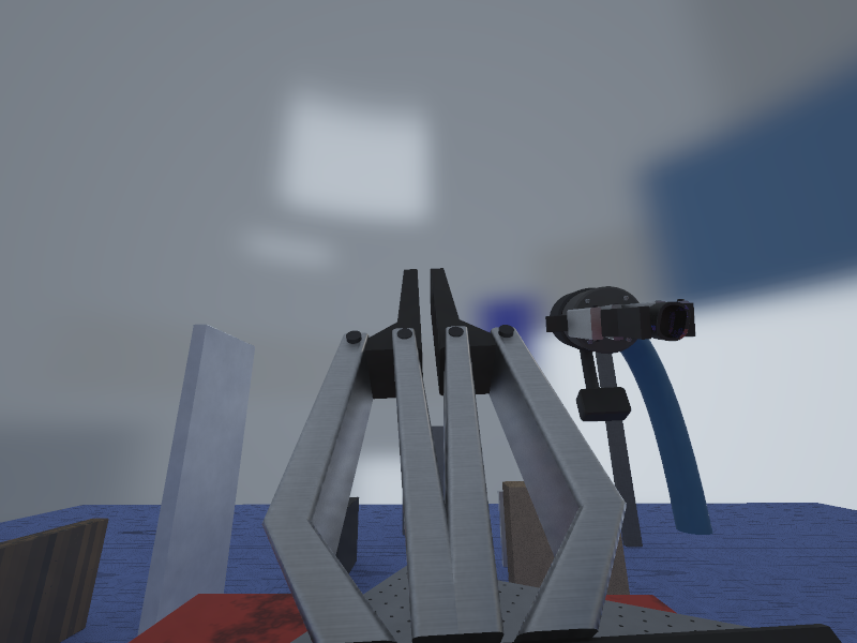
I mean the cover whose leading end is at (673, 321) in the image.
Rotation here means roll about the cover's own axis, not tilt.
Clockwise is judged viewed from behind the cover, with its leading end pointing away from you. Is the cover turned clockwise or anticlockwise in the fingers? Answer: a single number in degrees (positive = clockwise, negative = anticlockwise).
-12
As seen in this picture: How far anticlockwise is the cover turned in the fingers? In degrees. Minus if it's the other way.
-12
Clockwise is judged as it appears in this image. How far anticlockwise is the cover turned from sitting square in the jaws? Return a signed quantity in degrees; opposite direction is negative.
-12
